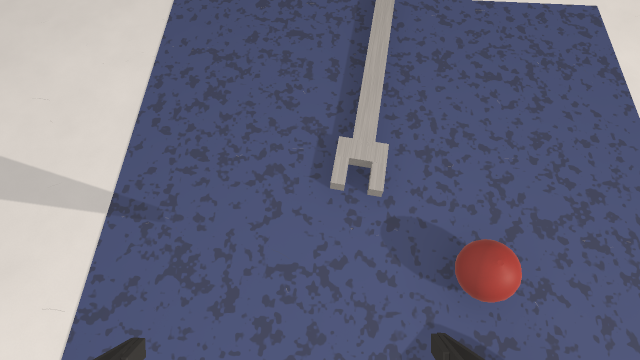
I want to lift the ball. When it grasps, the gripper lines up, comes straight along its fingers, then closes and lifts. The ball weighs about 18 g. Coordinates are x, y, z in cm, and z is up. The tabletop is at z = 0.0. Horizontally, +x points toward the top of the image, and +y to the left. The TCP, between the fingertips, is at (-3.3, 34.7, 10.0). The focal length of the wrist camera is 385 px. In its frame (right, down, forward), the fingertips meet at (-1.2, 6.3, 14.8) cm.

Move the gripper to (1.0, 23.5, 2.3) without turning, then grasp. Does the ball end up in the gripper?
Yes.

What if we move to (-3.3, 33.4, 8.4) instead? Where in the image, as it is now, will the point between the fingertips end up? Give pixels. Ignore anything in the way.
(323, 346)

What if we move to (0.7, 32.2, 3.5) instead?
(342, 274)
